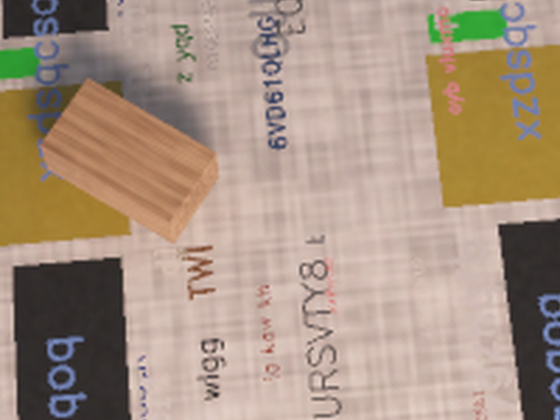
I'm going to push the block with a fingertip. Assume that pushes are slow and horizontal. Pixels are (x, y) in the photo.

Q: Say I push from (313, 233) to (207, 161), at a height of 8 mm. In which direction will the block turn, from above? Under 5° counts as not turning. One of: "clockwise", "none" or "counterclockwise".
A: counterclockwise

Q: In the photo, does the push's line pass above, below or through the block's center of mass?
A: Above it

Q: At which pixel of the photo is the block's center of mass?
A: (130, 161)
